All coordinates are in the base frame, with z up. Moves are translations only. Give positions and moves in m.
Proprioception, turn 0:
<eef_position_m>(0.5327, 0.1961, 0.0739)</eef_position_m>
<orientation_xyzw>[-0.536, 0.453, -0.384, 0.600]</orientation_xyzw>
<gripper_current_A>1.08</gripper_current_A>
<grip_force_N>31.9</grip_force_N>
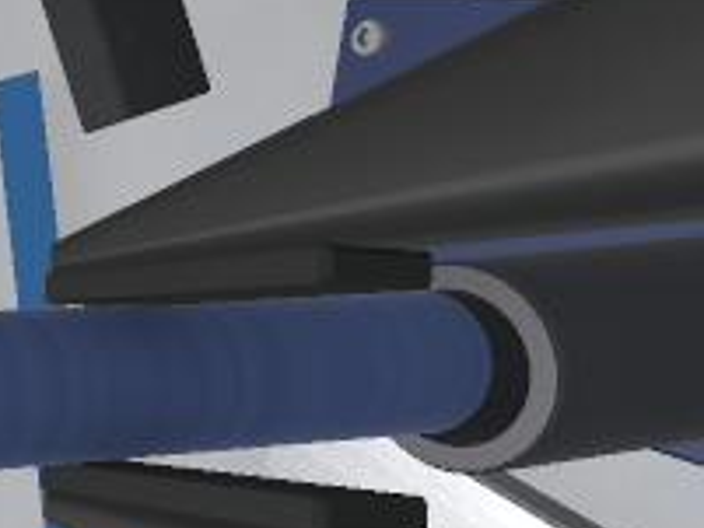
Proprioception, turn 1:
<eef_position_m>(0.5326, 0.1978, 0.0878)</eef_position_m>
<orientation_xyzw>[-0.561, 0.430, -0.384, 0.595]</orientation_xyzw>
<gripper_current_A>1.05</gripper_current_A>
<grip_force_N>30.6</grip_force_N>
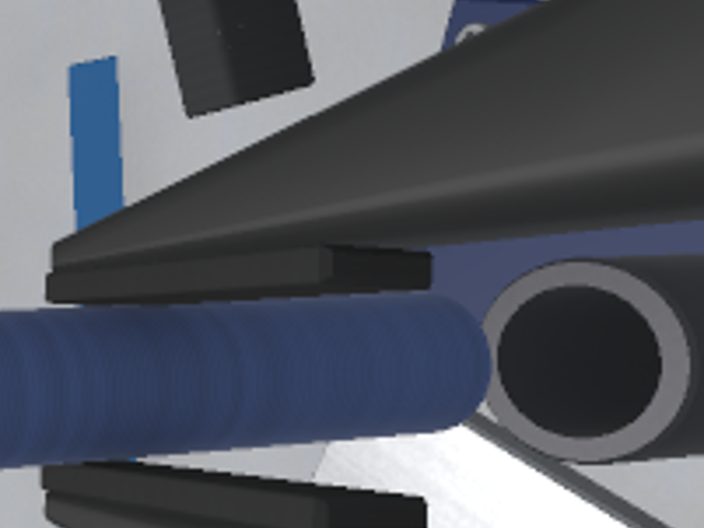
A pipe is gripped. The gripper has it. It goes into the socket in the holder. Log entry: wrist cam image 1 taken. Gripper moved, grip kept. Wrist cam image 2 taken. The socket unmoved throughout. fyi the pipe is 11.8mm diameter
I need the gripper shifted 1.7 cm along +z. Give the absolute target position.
(0.5326, 0.1978, 0.1048)
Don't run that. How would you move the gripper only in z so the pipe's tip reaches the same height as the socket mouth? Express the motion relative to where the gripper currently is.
(0.0000, 0.0000, -0.0166)
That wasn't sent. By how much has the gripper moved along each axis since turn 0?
(-0.0001, 0.0017, 0.0139)
